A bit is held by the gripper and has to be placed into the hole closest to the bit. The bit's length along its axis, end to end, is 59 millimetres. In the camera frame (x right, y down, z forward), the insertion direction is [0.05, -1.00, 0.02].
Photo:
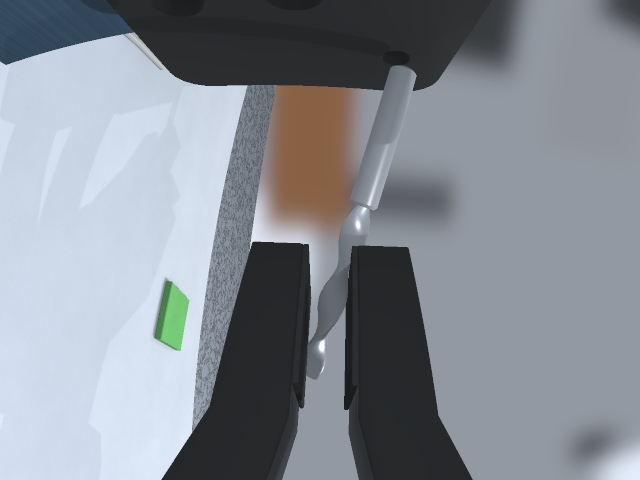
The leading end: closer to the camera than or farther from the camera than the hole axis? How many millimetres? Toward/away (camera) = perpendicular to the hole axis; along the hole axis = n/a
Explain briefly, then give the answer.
Leading end at (403, 70), hole at (396, 58)
Gap along the axis ≈ 3.2 mm
Pushed straight in, it lands at (403, 55)
Its miss has a component of 2.5 px closer to the camera
Scale that way ≈ 2.61 px/mm
Offset = 2.5 / 2.61 = 1.0 mm
So: Closer, 1.0 mm
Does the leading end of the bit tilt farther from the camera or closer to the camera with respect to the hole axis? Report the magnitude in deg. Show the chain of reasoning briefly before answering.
If it were straight, the bit would be seen about 61° from end-on
It's seen about 65° from end-on
Its tail end leans 65 - 61 = 4° farther from the camera, so its leading end points closer to the camera
So: Closer, 4°
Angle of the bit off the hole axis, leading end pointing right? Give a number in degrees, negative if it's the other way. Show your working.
Leading end at (403, 70)
50 mm back along its center line: (322, 329)
If it were straight, that would be at (393, 349)
The difference has a component of 74.0 px left
At about 5.63 px/mm, that's 74.0 / 5.63 = 13.1 mm
Its tail end leans asin(13.1 / 50) = 15° that way, so its leading end points right
So: 15
